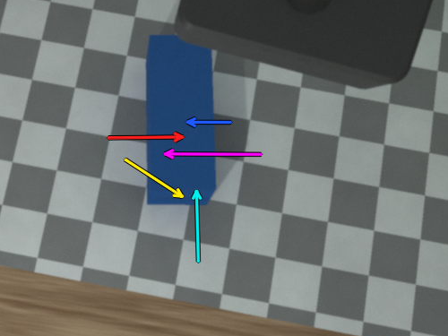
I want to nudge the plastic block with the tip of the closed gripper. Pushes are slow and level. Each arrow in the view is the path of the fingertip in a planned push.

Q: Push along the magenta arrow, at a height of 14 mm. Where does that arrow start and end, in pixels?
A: From (260, 154) to (165, 153)

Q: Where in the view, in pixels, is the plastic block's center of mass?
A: (178, 121)

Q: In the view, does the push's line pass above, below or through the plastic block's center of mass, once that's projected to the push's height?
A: Below it

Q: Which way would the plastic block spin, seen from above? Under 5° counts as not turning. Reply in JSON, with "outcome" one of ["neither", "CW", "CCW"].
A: {"outcome": "CW"}
